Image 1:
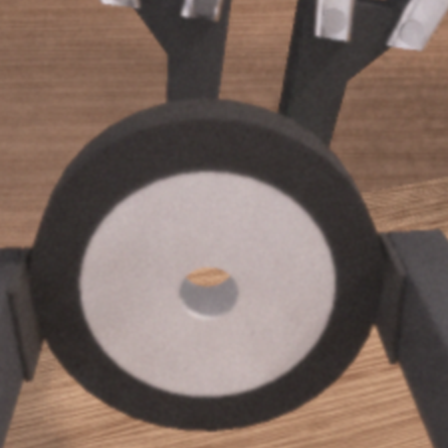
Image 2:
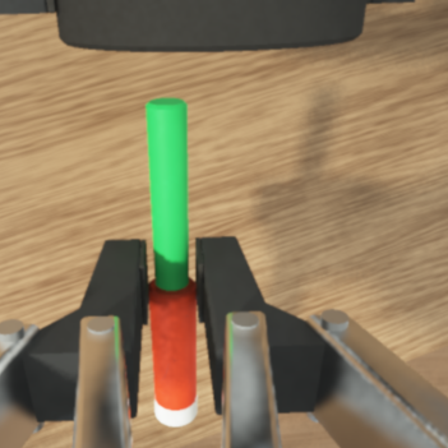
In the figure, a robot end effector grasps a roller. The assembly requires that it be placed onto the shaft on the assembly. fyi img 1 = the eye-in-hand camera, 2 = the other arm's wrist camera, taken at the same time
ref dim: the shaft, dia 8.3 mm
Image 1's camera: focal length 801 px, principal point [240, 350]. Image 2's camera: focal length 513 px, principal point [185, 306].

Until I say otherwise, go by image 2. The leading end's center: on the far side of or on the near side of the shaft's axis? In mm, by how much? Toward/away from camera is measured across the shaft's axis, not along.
Near side, 3.6 mm
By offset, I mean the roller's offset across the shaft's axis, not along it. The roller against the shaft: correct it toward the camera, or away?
away
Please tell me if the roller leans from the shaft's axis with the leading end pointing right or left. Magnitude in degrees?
0 degrees
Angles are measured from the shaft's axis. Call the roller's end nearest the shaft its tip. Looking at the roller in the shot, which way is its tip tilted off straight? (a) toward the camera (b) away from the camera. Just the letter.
a
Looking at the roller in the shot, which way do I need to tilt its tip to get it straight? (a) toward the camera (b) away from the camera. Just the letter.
b
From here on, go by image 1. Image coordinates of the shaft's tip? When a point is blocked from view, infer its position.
[248, 260]
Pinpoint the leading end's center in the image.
[207, 261]
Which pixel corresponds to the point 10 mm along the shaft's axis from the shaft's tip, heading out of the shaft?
[252, 285]
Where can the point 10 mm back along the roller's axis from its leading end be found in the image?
[208, 291]
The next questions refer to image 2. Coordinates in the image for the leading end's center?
[208, 38]
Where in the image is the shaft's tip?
[166, 101]
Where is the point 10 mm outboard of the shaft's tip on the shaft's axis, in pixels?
[164, 45]
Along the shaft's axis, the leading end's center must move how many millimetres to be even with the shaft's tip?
11.5 mm
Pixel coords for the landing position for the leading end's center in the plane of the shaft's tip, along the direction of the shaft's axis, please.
[208, 105]
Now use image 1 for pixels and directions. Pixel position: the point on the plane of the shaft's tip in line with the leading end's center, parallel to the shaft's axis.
[206, 235]
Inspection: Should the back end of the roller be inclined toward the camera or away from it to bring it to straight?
The back end should be inclined 2° toward the camera.
